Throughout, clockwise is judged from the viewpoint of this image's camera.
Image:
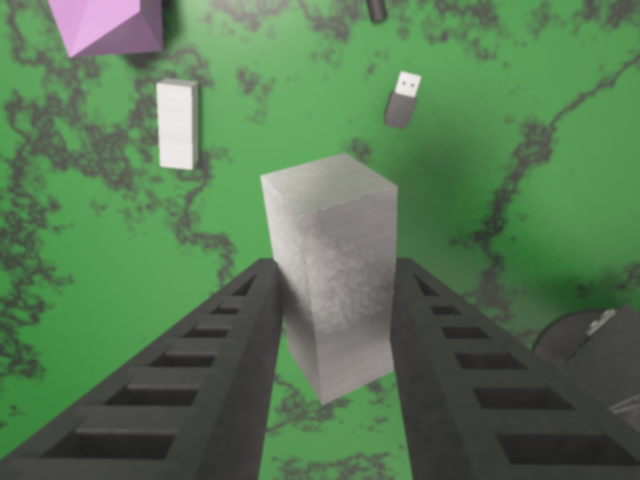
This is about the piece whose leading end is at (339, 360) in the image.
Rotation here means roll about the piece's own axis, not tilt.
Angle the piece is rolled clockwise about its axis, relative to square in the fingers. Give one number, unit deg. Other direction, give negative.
-28.6
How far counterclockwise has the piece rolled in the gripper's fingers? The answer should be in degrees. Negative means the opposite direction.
+28.6
